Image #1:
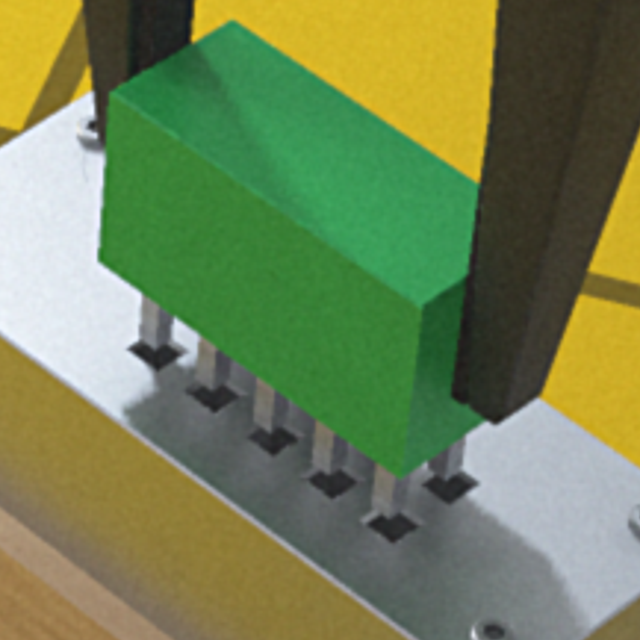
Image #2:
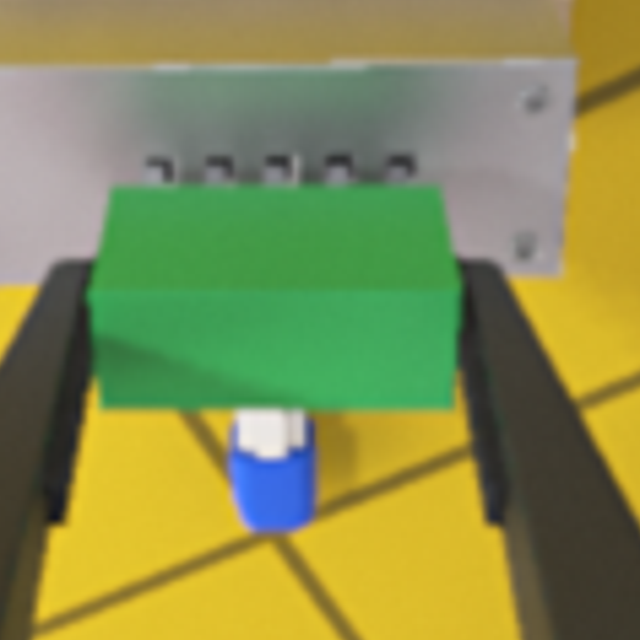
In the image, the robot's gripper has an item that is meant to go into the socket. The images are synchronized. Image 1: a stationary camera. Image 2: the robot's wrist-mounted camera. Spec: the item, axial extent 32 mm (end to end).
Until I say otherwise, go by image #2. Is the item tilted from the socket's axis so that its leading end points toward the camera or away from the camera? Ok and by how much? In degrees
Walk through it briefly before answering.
Leading end at (275, 201)
30 mm back along its center line: (275, 341)
If it were straight, that would be at (279, 342)
The difference has a component of 1.8 px toward the camera
At about 7.08 px/mm, that's 1.8 / 7.08 = 0.3 mm
Its tail end leans asin(0.3 / 30) = 1° that way, so its leading end points away from the camera
So: away, 1°
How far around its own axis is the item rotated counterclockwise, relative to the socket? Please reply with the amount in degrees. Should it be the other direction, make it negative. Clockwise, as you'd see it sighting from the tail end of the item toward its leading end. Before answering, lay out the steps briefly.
Across its leading end, its midline runs from (146, 201) to (405, 201)
Matched to the socket, that would run from (146, 202) to (405, 200)
So it's rolled about 1° clockwise
So: -1
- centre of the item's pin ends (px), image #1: (298, 402)
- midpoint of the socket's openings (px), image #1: (301, 415)
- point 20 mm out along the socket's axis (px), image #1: (318, 269)
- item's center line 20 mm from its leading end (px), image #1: (314, 253)
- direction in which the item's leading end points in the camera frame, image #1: [-0.01, 0.73, 0.68]
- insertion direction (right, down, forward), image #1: [-0.02, 0.72, 0.70]
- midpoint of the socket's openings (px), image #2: (280, 195)
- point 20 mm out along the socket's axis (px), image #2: (283, 284)
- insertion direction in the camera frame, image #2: [-0.01, -0.40, 0.91]
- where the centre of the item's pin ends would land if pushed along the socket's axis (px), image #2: (275, 196)
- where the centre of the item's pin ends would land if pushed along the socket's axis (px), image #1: (296, 412)
